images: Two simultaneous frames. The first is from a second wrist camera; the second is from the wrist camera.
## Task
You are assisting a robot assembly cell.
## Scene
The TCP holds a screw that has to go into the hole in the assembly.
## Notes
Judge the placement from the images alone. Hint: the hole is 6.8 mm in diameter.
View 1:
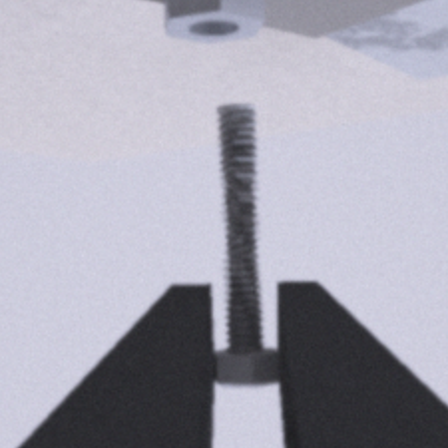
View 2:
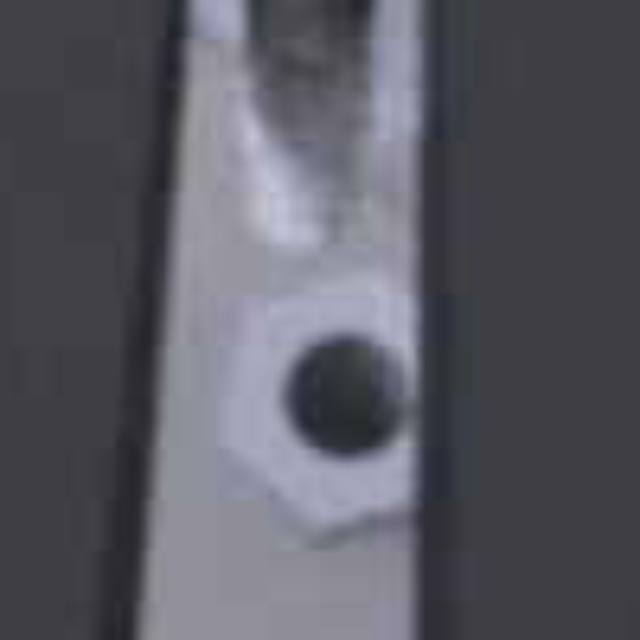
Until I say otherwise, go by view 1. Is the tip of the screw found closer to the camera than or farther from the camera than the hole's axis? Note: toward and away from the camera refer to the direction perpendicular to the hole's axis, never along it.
Farther
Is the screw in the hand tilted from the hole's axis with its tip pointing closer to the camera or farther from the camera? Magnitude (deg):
3.4 degrees closer
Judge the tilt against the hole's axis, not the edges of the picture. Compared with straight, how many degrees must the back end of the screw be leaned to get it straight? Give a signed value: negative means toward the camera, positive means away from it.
-3.4°
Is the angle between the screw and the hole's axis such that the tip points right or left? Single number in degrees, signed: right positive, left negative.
-0.7
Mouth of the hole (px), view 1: (213, 28)
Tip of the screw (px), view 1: (236, 106)
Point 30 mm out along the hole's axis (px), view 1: (219, 258)
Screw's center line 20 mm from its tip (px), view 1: (241, 248)
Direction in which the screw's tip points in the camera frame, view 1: [-0.04, -0.99, -0.13]
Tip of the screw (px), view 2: (305, 198)
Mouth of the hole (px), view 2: (347, 396)
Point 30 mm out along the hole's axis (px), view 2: (370, 235)
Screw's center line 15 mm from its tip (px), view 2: (307, 83)
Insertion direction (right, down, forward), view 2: [0.07, 0.38, 0.92]
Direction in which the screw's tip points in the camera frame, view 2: [0.07, 0.44, 0.90]
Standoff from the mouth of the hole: 8 mm
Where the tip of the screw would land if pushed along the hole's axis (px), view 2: (302, 244)
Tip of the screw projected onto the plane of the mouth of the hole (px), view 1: (235, 45)
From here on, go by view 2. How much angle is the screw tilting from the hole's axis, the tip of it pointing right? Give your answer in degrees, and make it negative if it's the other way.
+0.4
